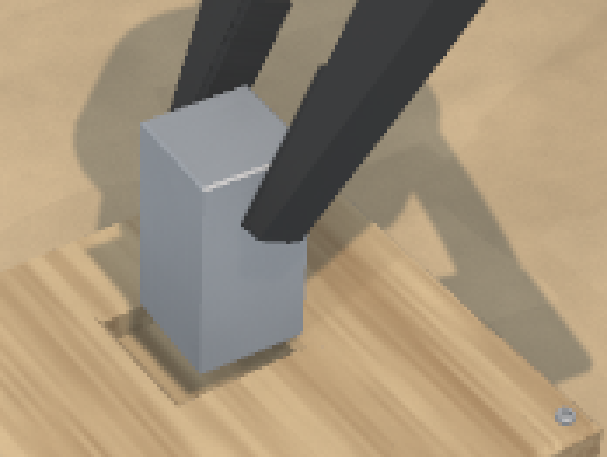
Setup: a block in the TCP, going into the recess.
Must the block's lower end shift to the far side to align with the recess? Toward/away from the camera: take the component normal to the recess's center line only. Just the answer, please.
no
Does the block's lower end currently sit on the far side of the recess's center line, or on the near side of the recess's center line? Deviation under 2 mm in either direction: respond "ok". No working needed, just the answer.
far side
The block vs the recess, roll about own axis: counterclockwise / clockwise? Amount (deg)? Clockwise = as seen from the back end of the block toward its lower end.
3° clockwise
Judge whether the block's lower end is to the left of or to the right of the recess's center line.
right
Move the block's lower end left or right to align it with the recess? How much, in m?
0.0047 m left
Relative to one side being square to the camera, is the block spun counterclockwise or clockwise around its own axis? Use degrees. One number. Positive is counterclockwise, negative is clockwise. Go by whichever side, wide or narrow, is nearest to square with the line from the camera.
+32
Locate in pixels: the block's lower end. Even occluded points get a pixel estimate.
(220, 320)
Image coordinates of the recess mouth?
(198, 331)
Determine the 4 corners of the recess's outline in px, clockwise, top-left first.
(102, 317), (216, 267), (295, 345), (179, 398)
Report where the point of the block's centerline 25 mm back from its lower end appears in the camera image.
(223, 232)
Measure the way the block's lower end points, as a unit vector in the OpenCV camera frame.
[0.01, 0.77, 0.64]
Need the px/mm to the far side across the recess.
3.2
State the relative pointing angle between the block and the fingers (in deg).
27
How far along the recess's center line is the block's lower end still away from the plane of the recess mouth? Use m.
0.0002 m
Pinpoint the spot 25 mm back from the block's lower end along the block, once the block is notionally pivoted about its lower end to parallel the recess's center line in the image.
(223, 232)
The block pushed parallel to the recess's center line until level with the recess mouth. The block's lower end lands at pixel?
(220, 321)
